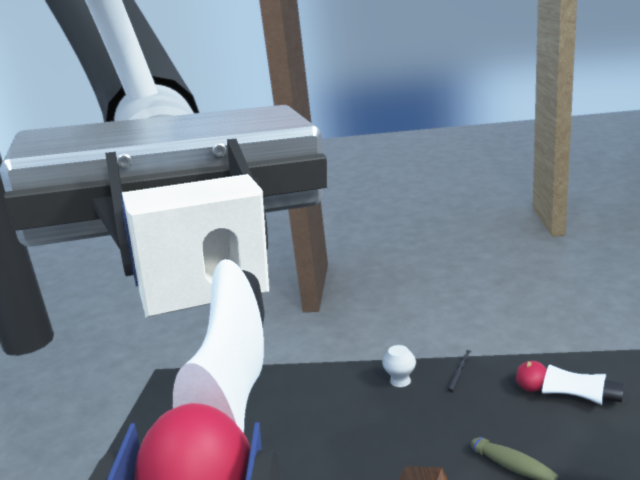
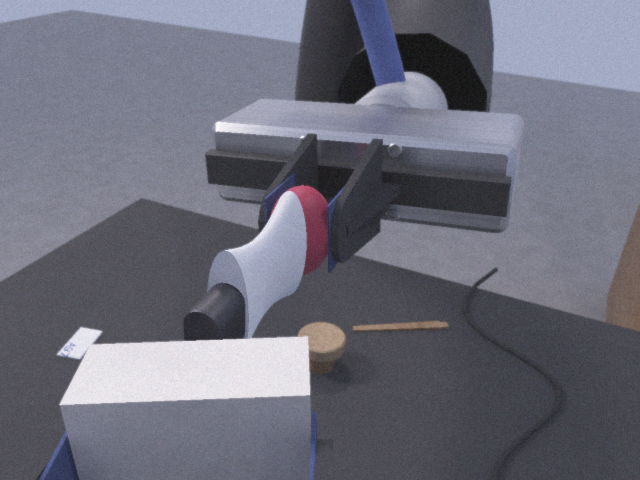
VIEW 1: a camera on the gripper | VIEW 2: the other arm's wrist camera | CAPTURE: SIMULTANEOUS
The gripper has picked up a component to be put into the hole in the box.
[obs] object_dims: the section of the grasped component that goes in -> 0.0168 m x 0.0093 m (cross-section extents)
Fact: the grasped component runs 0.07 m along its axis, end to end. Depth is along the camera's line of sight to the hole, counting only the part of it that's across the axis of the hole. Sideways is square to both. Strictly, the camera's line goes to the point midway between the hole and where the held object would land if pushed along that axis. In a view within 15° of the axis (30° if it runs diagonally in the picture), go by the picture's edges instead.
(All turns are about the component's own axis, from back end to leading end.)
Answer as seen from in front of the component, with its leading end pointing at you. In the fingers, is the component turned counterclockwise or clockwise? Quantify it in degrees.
clockwise, 4.8 degrees
